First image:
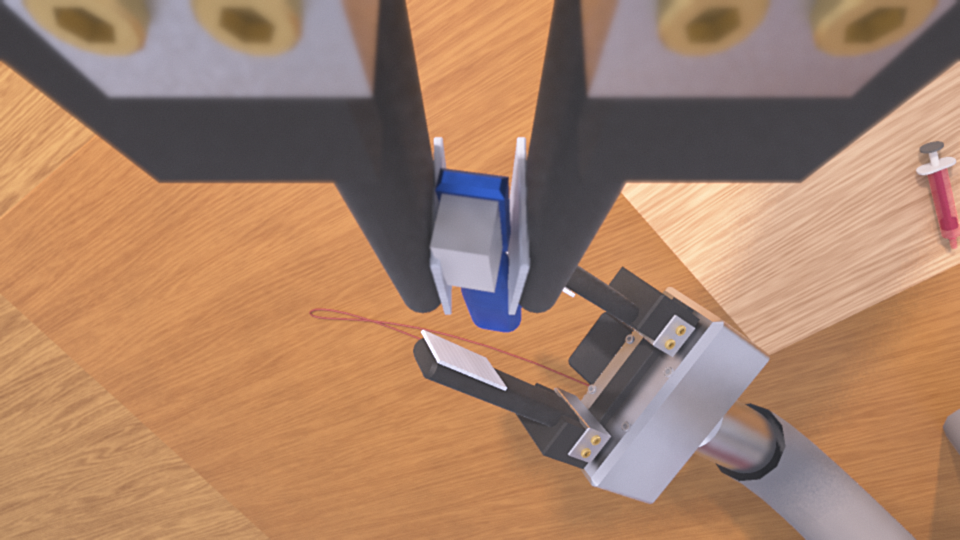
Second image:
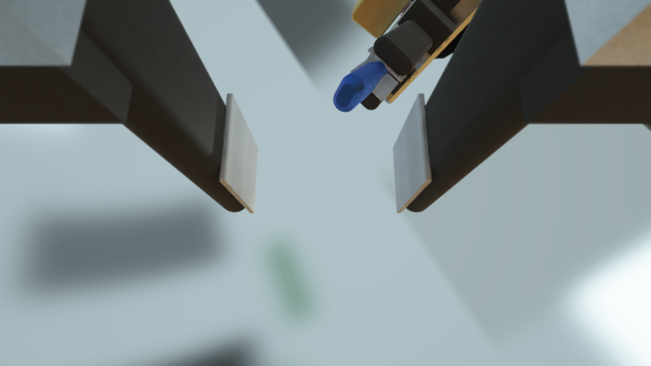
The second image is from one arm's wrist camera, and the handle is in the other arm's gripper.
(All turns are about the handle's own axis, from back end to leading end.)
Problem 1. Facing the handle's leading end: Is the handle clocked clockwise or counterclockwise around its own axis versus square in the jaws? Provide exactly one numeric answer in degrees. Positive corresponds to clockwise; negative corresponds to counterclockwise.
-10.4
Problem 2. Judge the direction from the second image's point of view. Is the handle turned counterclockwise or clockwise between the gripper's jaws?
counterclockwise
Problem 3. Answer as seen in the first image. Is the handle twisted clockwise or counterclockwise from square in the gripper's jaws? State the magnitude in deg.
clockwise, 10.4 degrees
